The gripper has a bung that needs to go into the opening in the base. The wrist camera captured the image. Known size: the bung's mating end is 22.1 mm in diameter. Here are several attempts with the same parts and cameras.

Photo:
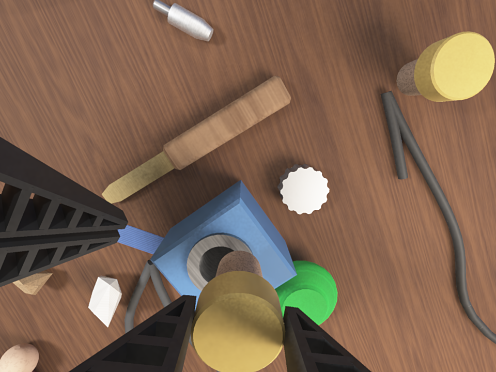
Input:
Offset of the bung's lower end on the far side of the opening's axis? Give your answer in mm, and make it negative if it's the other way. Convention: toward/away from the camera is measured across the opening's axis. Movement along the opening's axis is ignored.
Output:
-6.9
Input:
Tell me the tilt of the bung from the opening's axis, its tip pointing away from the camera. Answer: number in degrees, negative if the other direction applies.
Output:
0
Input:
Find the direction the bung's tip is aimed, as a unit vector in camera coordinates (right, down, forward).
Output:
[-0.02, -0.22, 0.98]
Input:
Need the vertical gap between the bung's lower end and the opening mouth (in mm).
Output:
14.9 mm

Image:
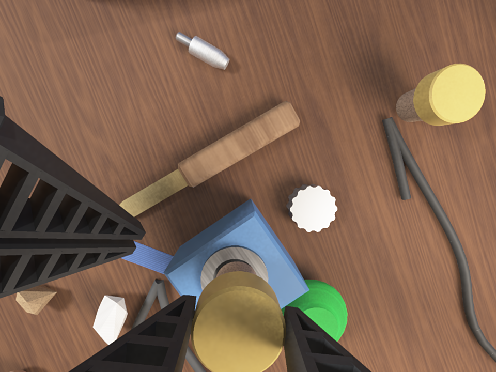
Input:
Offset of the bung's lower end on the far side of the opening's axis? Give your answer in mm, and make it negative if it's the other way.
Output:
-5.6
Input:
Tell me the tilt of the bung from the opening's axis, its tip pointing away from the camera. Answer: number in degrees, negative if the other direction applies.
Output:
3
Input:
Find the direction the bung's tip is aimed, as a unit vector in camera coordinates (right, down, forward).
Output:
[-0.05, -0.06, 1.00]
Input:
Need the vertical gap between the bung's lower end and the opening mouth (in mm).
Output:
15.6 mm

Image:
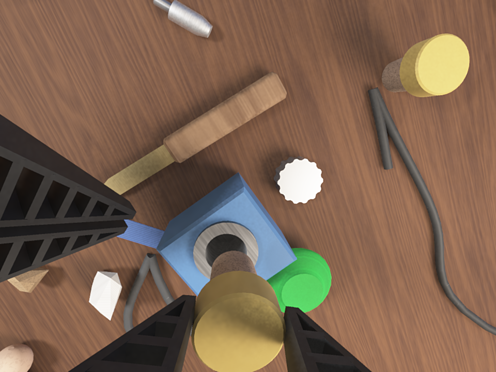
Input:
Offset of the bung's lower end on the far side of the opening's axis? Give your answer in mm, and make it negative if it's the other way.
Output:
-2.0
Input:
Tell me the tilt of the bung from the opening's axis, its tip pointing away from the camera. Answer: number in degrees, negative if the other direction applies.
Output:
0
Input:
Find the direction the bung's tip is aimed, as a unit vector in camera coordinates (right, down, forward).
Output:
[-0.10, -0.22, 0.97]
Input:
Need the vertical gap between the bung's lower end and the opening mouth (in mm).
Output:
22.9 mm

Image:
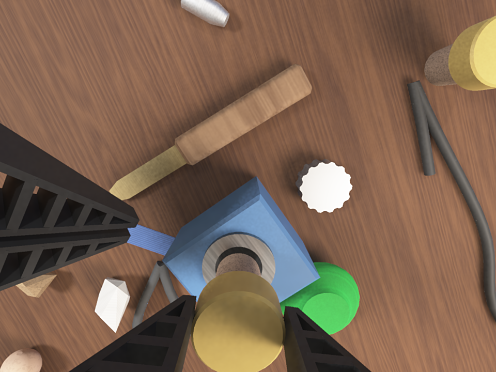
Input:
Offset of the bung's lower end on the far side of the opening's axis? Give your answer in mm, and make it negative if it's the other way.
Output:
0.1
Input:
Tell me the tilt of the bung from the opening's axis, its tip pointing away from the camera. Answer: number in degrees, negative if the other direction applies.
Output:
2
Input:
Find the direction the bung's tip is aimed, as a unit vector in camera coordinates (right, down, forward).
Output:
[-0.03, -0.18, 0.98]
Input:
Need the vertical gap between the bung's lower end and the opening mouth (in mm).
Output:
4.3 mm

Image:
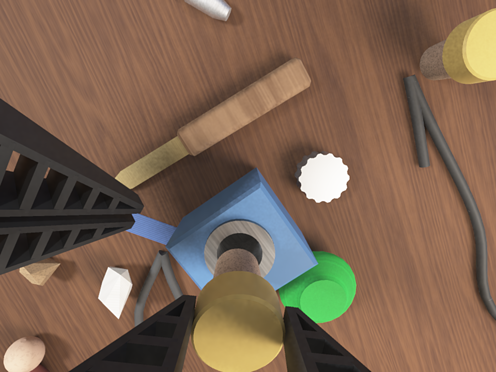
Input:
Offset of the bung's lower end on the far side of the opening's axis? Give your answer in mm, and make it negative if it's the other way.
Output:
2.2
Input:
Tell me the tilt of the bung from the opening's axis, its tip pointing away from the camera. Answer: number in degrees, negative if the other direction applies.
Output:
-2
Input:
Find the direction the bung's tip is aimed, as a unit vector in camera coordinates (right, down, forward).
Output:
[-0.05, -0.25, 0.97]
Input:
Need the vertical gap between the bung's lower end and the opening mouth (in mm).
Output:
9.9 mm

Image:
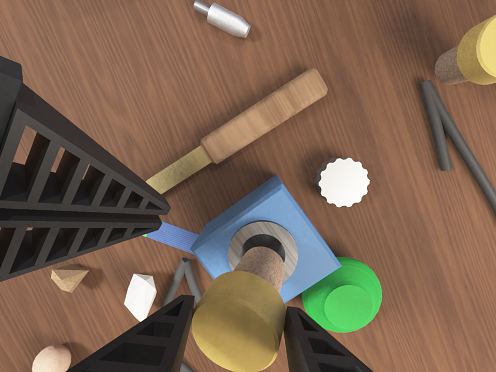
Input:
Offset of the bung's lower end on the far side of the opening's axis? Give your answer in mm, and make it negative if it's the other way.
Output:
-0.1
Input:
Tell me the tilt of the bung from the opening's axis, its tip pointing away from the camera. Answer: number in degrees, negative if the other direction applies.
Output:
-9
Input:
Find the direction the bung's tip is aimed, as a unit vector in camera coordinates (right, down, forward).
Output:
[0.29, -0.29, 0.91]
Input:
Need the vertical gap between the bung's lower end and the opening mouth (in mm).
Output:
12.8 mm

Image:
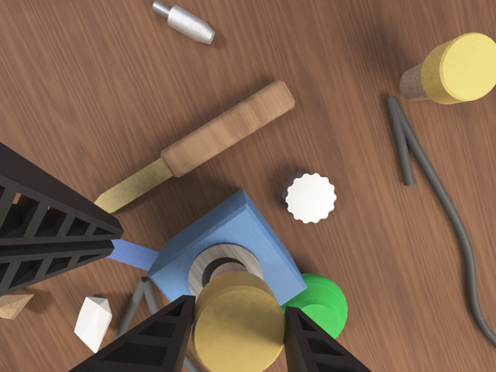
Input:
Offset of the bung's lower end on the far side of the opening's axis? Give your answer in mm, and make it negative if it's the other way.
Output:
0.5
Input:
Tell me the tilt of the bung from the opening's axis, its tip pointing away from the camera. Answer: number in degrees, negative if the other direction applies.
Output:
6
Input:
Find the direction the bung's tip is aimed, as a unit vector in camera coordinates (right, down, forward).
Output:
[-0.13, -0.05, 0.99]
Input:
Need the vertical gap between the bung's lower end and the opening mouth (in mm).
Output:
2.6 mm

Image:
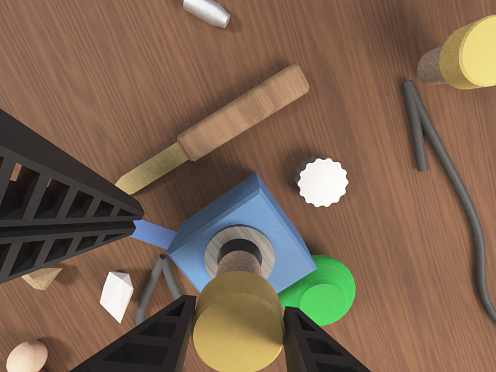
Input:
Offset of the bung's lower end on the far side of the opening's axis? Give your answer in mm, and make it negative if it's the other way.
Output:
0.0
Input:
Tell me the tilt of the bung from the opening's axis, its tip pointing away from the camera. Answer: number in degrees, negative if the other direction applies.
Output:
0
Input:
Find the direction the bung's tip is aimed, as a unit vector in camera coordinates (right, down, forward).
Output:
[-0.02, -0.22, 0.98]
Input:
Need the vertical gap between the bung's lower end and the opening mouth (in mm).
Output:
10.8 mm
